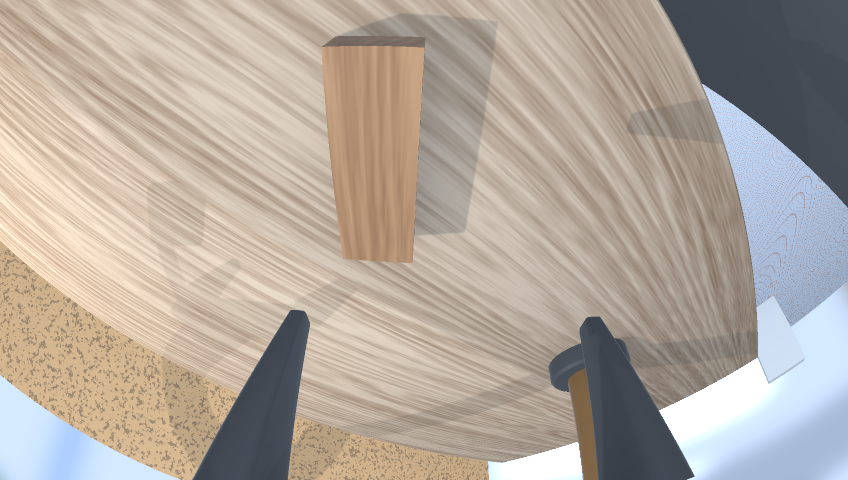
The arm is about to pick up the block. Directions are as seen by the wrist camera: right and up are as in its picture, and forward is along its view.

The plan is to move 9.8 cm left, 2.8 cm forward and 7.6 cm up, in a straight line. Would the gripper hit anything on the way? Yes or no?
No

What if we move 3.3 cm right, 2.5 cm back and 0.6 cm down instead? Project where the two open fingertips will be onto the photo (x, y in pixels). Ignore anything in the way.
[402, 367] and [697, 349]

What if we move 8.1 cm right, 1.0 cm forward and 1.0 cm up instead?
[544, 284] and [720, 281]

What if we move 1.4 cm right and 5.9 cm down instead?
[357, 468] and [594, 459]

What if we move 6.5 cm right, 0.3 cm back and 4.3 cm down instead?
[503, 438] and [701, 405]

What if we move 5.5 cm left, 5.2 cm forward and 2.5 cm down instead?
[243, 337] and [420, 352]

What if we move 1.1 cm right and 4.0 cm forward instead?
[360, 298] and [566, 302]

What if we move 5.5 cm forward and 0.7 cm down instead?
[345, 306] and [534, 311]
